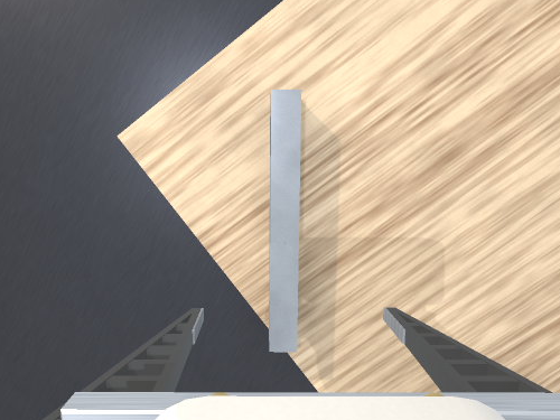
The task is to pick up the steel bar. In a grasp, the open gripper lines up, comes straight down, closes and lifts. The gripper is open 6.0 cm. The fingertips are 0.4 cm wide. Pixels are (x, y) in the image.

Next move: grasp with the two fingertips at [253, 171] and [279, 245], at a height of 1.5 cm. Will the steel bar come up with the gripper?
No.
